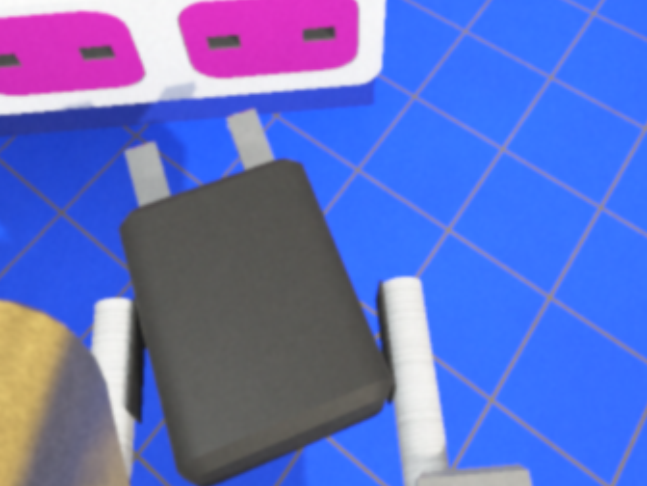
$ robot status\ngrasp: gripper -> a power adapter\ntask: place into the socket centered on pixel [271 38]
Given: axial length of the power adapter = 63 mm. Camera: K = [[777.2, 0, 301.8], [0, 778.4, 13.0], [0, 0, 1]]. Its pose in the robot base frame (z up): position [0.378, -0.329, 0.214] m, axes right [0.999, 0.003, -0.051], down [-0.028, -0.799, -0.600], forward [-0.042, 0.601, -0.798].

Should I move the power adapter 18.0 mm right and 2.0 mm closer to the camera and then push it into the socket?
No. Swing the power adapter's rear end 16.7° left, pivoting on its tip. Roll it 2.1° counterclockwise, as seen from its rear end. Then make that move, and slide it straight in.

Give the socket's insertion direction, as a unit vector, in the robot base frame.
[-0.07, 1.00, 0.00]

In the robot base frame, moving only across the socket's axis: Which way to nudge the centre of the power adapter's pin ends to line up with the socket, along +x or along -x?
+x

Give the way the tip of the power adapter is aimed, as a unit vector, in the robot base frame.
[-0.36, 0.93, 0.01]

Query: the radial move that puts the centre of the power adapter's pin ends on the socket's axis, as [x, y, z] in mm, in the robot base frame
[18.0, 1.3, 0.0]
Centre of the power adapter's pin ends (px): (191, 132)
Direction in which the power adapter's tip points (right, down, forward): [-0.35, -0.74, 0.57]
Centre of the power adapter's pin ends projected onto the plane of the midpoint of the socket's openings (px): (193, 44)
